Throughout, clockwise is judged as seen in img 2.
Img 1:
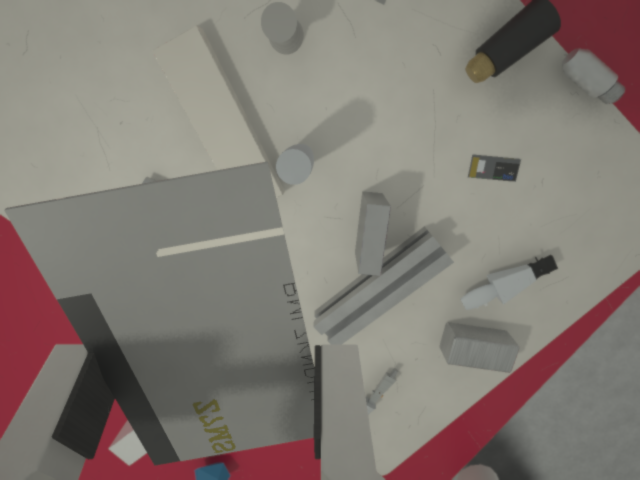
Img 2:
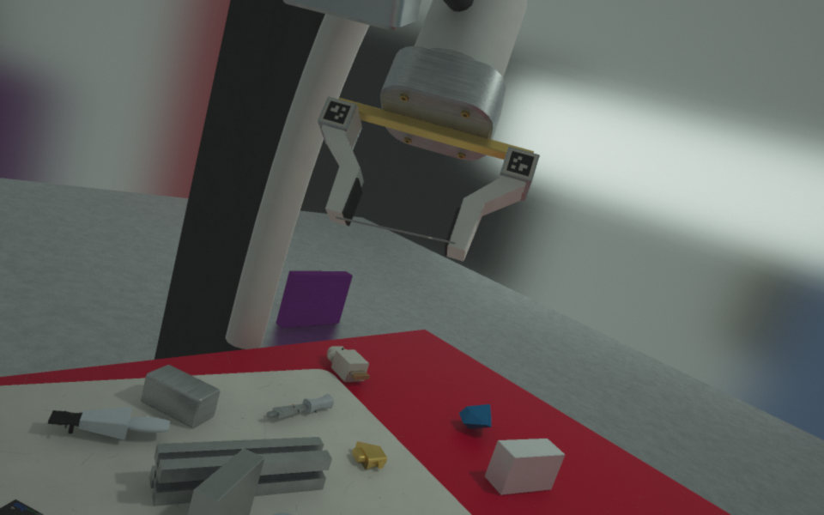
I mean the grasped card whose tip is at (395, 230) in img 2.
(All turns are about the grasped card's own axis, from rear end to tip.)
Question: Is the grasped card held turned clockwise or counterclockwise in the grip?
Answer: Counterclockwise
